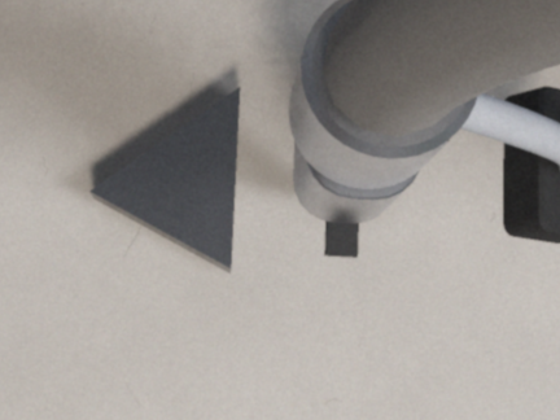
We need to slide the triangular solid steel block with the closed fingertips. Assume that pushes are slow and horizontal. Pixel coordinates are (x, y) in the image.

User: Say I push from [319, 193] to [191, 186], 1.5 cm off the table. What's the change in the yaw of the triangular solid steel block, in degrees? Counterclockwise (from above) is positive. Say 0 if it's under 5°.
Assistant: 0
